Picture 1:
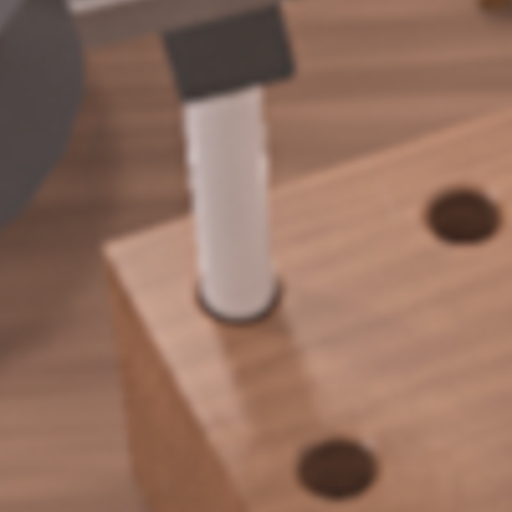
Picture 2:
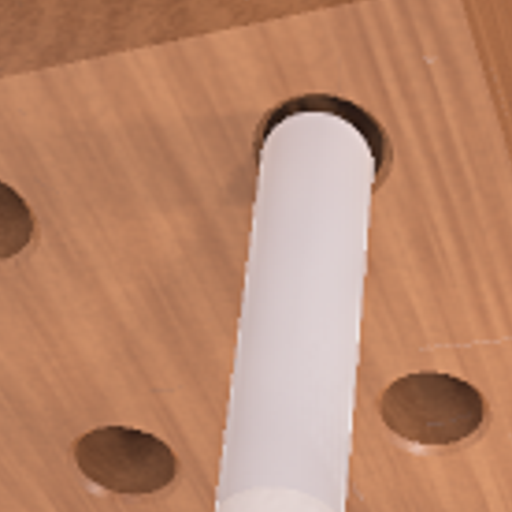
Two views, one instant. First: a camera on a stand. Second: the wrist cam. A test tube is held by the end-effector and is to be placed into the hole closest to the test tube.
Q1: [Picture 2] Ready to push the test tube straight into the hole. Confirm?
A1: Yes. It's lined up and straight, so slide it straight in.
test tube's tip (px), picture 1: (239, 293)
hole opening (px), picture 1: (238, 292)
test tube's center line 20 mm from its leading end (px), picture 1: (229, 176)
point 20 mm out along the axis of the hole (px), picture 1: (228, 174)
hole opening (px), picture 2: (323, 152)
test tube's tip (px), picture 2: (318, 153)
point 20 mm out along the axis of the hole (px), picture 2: (304, 341)
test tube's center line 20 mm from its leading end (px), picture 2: (298, 343)
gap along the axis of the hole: 0.2 mm
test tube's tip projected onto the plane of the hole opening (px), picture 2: (318, 152)
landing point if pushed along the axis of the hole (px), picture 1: (239, 294)
